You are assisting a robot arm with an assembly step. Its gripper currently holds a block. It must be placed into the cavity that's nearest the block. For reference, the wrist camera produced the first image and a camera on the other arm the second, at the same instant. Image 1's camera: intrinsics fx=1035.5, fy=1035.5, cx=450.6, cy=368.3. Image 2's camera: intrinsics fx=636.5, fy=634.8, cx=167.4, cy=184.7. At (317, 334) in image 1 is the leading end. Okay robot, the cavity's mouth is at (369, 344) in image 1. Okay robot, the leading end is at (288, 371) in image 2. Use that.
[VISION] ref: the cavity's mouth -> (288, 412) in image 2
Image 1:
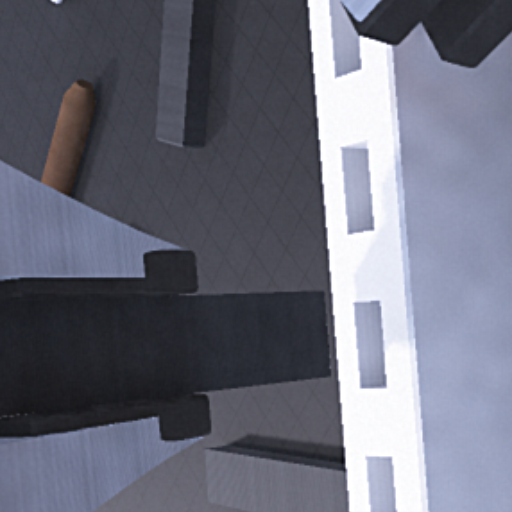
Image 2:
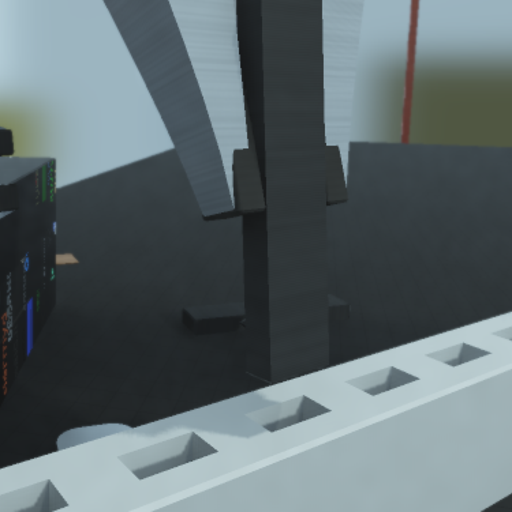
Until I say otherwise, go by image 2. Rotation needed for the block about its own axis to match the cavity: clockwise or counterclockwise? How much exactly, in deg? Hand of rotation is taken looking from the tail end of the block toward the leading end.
0 degrees
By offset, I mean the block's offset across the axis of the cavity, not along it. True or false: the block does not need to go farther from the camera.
False
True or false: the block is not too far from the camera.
True
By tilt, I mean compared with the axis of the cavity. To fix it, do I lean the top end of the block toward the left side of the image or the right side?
Right side
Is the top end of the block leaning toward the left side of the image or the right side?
Left side
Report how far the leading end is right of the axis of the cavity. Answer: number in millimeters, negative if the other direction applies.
-0.4
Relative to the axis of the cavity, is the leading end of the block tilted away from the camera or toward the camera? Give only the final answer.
toward
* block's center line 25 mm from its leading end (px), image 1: (202, 343)
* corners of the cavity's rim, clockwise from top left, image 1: (352, 302), (380, 299), (387, 388), (359, 389)
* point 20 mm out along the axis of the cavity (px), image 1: (280, 353)
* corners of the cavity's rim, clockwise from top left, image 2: (244, 414), (303, 394), (332, 410), (271, 432)
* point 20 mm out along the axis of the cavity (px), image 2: (293, 317)
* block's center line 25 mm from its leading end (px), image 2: (285, 244)
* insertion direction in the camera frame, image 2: [-0.02, 0.99, 0.14]
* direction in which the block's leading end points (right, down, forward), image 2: [0.03, 1.00, 0.06]
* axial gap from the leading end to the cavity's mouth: 10.2 mm
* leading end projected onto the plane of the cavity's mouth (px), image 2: (285, 420)
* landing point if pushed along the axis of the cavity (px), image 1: (361, 330)
